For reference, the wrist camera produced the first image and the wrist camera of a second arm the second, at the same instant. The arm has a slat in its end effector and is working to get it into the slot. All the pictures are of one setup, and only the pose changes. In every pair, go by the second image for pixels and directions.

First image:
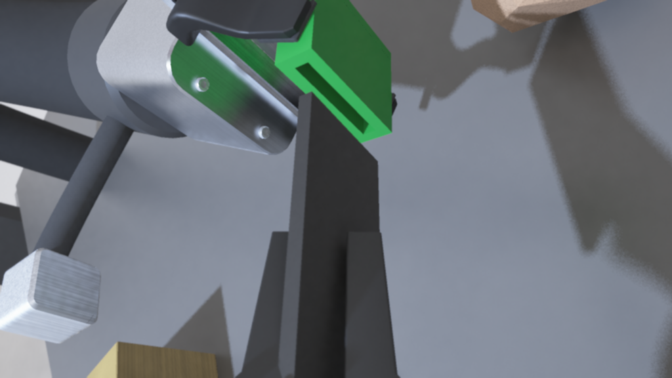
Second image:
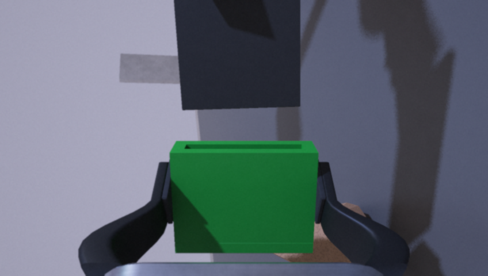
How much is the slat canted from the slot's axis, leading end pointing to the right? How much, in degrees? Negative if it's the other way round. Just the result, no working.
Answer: 2
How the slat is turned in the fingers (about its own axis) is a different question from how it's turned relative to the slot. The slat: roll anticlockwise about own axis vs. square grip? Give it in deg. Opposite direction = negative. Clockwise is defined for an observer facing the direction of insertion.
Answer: 30
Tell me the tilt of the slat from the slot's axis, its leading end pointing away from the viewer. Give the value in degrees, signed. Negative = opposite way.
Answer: -3
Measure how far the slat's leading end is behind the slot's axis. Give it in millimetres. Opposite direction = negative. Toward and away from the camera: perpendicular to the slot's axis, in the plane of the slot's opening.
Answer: 2
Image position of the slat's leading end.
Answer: (241, 107)

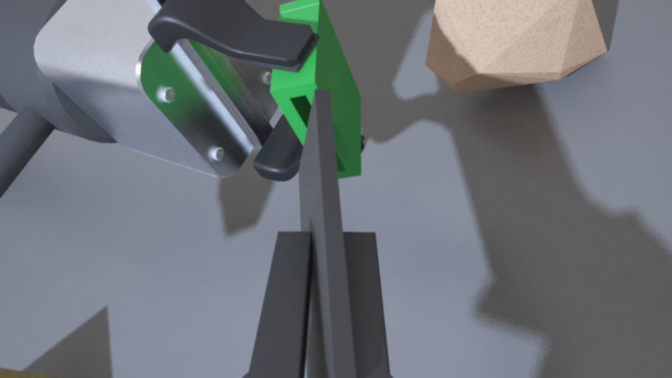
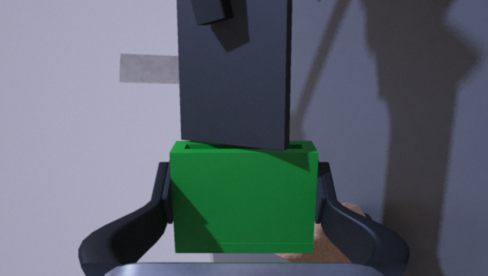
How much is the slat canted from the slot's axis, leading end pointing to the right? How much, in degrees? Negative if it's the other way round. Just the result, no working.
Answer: 0
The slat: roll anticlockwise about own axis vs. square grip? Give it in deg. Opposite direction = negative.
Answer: -12
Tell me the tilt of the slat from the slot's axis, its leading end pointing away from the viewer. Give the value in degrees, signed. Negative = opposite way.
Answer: -6
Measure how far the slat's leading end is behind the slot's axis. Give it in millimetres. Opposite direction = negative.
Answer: -1
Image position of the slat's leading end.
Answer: (232, 144)

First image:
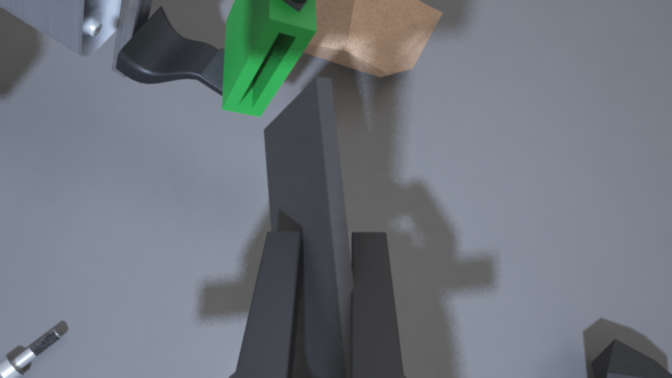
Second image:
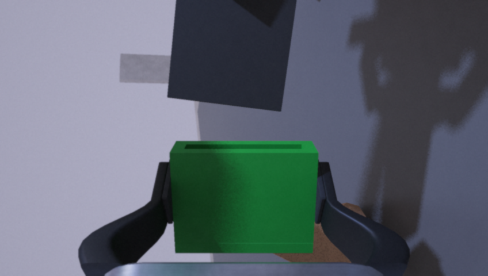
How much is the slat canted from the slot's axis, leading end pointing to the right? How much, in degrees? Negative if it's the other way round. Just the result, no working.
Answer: -7
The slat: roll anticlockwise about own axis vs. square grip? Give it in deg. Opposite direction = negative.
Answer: -29
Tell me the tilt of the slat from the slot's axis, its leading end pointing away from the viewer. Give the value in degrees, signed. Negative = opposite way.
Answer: -7
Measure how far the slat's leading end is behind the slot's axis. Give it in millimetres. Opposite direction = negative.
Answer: 7
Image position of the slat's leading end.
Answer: (224, 104)

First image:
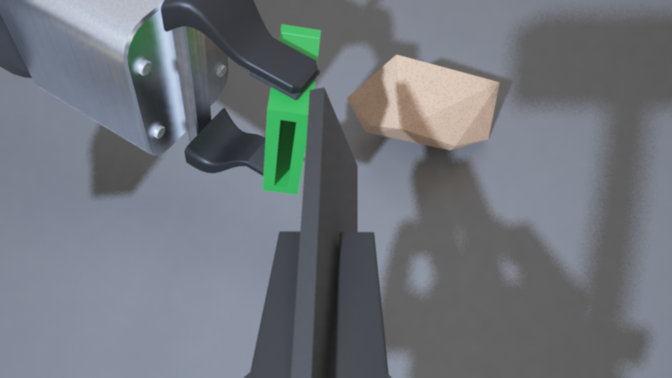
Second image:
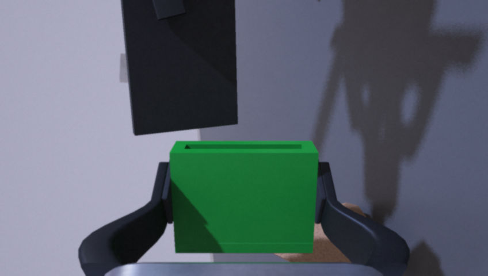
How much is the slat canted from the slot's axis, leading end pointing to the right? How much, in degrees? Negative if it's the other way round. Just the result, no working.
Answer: 1
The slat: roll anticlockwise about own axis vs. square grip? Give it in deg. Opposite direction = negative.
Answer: 14
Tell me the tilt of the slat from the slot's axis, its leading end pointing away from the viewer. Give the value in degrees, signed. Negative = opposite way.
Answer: -2
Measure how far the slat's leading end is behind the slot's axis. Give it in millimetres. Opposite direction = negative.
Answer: 16
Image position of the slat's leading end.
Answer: (187, 128)

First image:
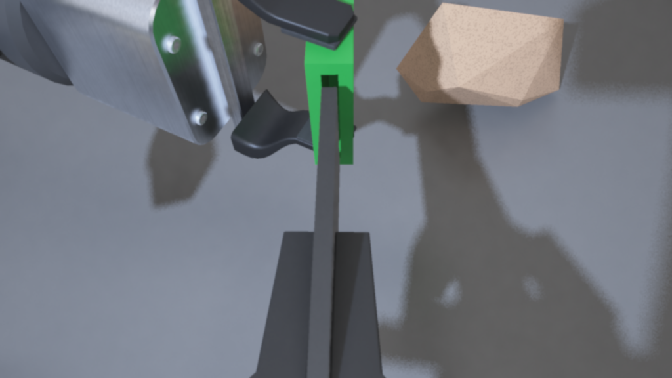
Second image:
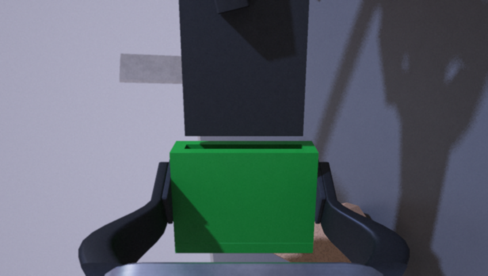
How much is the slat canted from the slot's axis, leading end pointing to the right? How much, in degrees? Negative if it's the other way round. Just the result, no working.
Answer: 0
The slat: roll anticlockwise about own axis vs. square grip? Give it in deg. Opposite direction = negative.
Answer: 0
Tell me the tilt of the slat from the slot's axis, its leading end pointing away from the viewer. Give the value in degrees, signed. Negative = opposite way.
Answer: 0
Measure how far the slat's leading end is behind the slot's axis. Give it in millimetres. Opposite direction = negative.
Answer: 0
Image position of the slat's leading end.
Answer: (244, 134)

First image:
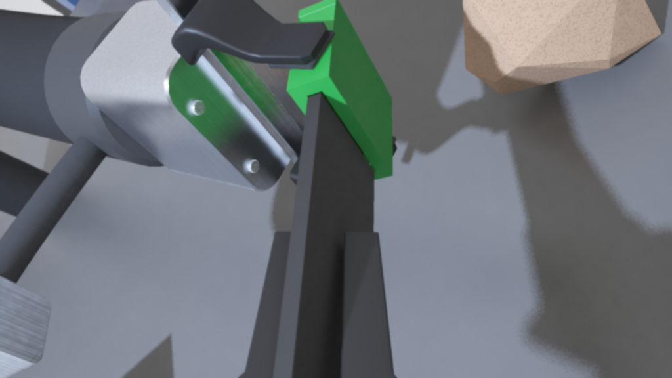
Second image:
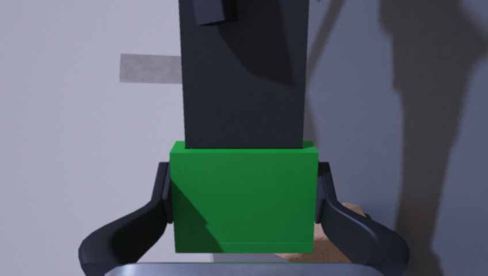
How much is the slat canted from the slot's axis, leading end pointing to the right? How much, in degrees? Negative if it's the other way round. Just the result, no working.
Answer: 0
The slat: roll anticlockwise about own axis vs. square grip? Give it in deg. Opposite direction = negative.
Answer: 25
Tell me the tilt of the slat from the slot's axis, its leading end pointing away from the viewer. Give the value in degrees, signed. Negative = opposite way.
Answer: 0
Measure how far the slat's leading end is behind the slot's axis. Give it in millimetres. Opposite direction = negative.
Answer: 0
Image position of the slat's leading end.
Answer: (243, 146)
